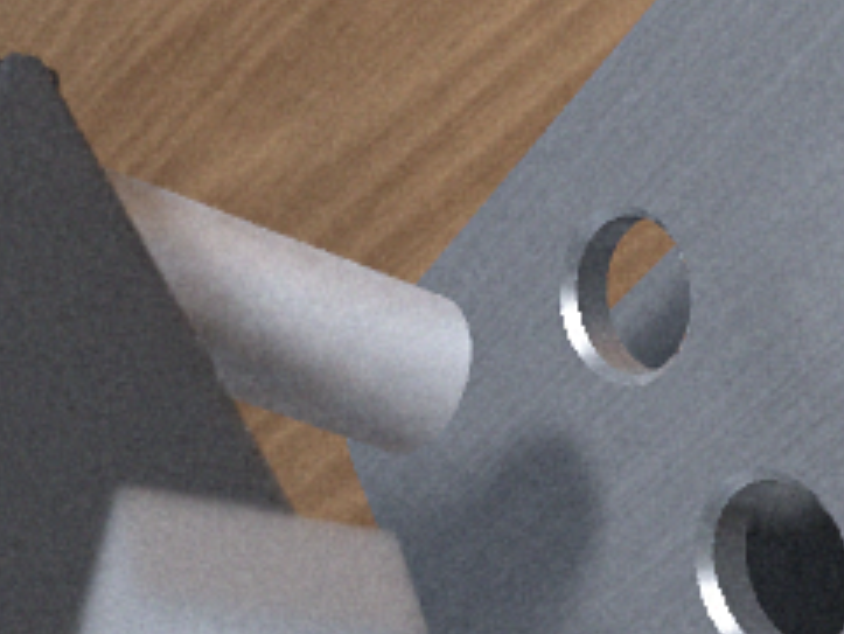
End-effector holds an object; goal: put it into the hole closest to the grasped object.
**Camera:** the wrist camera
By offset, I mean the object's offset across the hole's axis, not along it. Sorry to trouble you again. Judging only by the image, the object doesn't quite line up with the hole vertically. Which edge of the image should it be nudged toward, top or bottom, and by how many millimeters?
Top, 7.9 mm
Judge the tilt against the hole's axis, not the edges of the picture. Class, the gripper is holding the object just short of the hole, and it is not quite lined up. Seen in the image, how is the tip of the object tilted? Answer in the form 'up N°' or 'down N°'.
down 19°
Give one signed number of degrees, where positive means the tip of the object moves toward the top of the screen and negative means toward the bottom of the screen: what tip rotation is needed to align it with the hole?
19
